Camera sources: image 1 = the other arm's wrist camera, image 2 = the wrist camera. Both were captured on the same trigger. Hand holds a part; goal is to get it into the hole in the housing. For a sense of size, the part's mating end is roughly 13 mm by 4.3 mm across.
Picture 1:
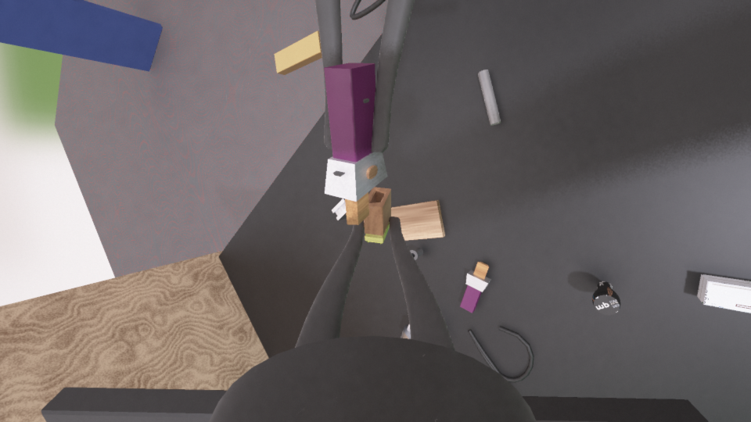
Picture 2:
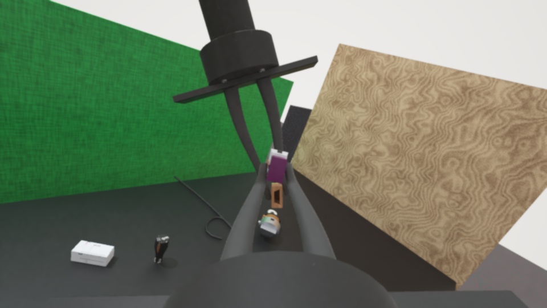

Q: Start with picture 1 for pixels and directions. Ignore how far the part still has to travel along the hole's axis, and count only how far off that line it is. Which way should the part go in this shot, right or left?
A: It should go right.

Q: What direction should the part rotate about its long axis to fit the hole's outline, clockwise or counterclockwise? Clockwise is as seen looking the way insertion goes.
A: Counterclockwise

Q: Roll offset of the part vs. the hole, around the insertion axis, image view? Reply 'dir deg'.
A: cw 14.6

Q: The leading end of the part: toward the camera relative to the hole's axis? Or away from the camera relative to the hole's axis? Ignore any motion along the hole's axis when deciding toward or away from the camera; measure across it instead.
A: Toward

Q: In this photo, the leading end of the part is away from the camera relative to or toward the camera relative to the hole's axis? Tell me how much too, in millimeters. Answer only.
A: 30.3 mm toward

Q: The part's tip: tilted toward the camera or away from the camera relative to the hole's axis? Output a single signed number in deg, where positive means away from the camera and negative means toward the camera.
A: -0.6
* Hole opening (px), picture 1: [377, 196]
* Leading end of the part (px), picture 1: [359, 218]
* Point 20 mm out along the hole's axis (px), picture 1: [376, 160]
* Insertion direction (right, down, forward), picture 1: [0.02, 0.85, 0.52]
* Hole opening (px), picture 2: [276, 197]
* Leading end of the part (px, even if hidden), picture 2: [276, 163]
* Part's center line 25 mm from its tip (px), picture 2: [276, 165]
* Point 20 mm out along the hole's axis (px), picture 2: [277, 201]
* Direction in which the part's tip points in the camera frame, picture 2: [0.00, -0.03, 1.00]
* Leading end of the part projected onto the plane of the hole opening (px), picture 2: [276, 163]
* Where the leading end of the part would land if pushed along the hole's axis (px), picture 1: [360, 230]
